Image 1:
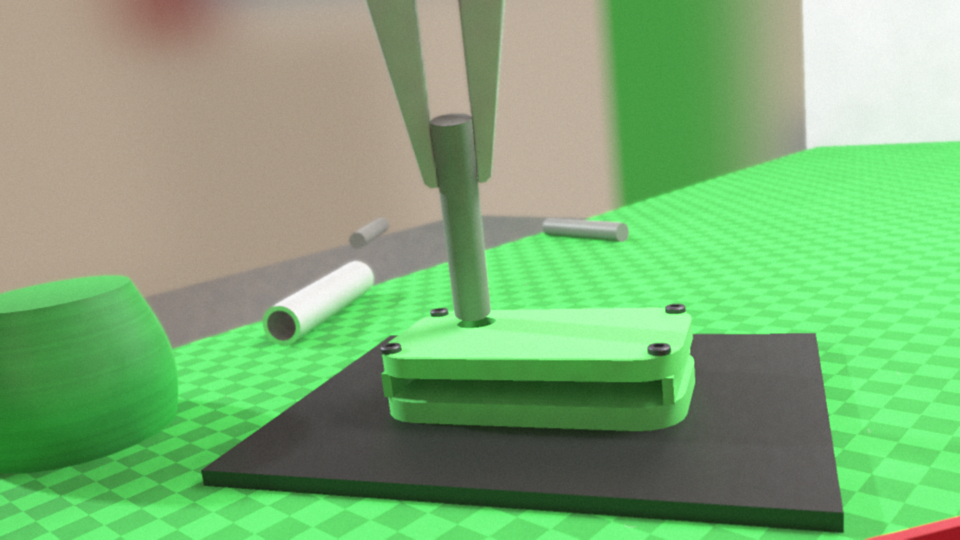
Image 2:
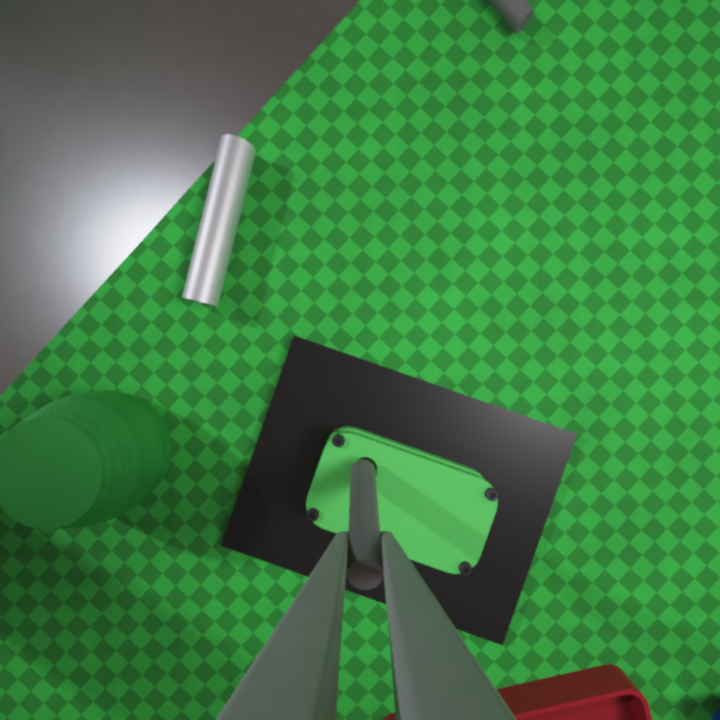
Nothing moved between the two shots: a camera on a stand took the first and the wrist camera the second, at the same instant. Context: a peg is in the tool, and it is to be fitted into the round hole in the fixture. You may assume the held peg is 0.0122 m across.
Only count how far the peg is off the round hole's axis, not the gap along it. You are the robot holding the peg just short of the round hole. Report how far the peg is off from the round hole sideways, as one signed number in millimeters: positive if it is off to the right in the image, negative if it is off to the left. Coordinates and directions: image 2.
-1 mm

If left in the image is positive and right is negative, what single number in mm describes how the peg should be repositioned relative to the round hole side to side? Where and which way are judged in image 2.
-1 mm

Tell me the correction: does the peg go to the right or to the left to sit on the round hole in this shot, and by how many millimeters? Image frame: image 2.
To the right, 1 millimeter

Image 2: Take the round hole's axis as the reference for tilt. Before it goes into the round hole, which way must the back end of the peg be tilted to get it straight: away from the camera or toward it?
The back end must be tilted 15° toward the camera.
